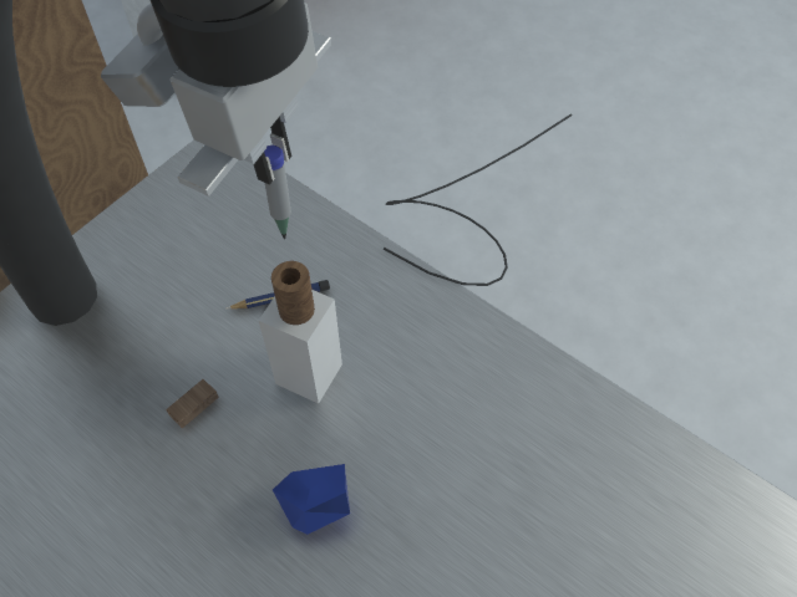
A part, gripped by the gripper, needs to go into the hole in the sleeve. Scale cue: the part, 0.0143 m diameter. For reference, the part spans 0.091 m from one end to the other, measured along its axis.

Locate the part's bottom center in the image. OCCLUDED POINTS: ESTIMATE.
(284, 238)
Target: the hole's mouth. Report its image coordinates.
(290, 276)
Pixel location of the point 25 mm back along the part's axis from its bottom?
(281, 217)
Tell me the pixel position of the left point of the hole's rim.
(280, 278)
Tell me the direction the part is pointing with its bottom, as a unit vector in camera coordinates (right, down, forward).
[-0.03, 0.51, 0.86]
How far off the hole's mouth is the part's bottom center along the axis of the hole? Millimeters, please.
51.9 mm
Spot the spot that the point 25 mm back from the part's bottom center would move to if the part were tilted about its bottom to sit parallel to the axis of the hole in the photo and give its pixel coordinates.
(280, 216)
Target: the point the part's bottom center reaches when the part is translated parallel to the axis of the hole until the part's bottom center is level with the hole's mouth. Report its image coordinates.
(292, 279)
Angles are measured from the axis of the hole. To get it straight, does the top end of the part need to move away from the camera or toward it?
Away
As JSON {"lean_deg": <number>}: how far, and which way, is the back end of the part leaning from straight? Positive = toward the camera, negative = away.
{"lean_deg": 2.2}
